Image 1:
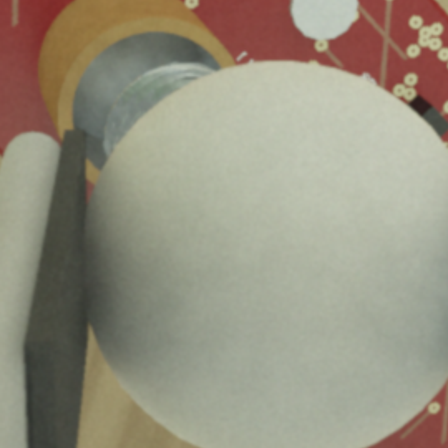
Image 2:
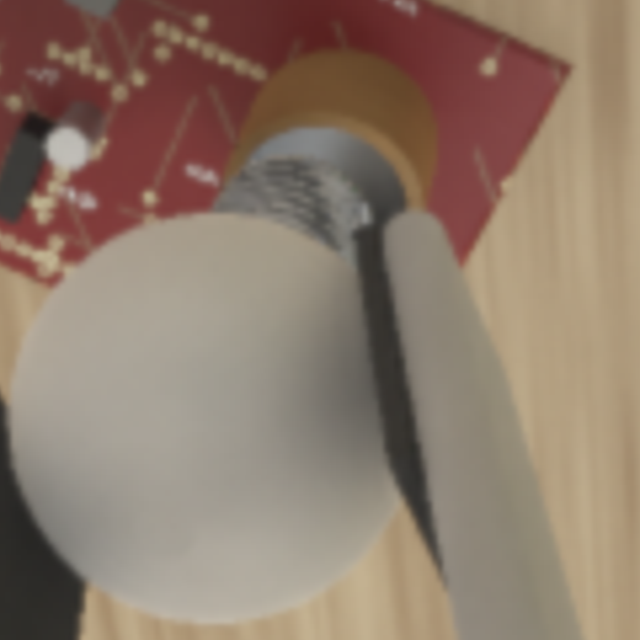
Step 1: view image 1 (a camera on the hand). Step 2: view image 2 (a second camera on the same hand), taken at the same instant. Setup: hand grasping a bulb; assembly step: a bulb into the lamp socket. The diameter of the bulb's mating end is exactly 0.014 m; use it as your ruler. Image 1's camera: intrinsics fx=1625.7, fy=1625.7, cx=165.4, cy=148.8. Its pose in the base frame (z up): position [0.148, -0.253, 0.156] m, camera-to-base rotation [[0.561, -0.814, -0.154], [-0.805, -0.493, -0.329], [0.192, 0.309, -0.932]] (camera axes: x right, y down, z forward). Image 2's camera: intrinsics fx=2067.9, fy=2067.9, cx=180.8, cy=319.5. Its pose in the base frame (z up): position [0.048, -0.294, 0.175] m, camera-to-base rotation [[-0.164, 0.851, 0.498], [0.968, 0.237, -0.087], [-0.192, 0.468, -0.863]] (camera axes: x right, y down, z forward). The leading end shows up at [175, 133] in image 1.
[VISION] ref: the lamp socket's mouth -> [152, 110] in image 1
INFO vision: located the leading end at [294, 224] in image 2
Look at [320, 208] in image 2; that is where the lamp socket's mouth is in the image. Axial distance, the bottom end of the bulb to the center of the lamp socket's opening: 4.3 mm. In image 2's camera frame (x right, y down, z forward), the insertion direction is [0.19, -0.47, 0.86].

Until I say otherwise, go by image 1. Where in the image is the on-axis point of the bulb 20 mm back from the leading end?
[236, 208]
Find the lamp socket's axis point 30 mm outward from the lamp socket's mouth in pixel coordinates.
[225, 224]
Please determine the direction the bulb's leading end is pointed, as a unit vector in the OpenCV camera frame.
[-0.24, -0.31, 0.92]
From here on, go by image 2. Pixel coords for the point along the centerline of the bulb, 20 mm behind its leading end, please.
[245, 340]
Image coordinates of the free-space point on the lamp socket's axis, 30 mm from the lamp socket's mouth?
[266, 379]
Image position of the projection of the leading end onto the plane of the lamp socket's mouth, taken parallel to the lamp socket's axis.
[301, 203]
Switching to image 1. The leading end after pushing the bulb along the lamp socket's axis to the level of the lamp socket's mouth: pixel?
[166, 120]
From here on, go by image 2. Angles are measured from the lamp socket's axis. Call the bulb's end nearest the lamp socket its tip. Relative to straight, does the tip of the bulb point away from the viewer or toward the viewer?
toward
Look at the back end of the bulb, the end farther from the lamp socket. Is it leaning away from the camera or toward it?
Away
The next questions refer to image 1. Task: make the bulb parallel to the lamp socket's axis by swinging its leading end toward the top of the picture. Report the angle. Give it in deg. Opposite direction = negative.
0
